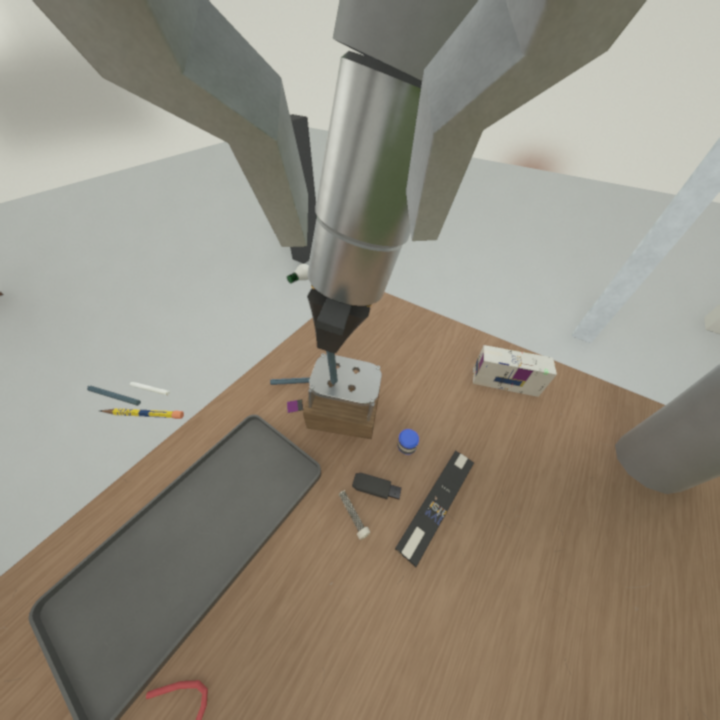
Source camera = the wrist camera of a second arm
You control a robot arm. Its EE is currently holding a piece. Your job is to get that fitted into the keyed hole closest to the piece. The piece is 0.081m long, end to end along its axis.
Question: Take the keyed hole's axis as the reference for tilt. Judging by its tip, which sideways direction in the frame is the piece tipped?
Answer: Right
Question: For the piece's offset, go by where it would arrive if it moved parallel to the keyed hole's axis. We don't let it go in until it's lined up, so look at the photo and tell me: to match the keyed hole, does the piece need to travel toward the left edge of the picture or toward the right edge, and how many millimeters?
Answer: Toward the left edge, 3.0 mm
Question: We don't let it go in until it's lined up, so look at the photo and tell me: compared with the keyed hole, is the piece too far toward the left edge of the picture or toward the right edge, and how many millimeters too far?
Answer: Toward the right edge, 3.0 mm
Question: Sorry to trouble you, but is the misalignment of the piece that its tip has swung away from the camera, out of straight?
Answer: Yes
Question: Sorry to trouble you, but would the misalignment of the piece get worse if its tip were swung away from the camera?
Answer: Yes
